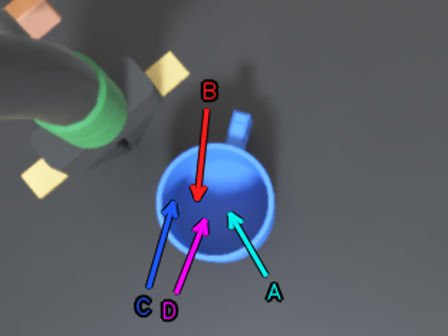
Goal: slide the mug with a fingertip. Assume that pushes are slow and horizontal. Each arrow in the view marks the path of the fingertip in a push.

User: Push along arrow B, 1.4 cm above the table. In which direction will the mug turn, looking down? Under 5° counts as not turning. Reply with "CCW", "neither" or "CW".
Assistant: CCW

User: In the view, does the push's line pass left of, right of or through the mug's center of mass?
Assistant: Left of it

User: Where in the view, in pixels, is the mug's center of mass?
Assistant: [221, 198]

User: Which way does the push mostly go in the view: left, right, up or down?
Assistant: down
